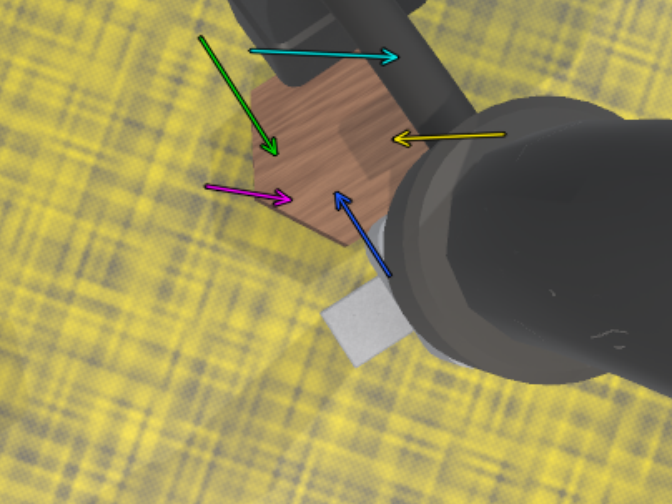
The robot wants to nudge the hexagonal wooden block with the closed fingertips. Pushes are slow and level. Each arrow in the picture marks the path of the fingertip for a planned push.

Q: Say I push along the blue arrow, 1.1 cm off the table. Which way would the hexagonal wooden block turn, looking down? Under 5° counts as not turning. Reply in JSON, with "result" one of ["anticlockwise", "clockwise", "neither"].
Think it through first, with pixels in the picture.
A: The push goes from [389, 275] to [336, 193].
In the picture, it goes mostly up.
The center of mass is at [341, 143].
The push's line passes left of the center of mass.
Pushing up, left of the center of mass, turns it clockwise.
Answer: {"result": "clockwise"}
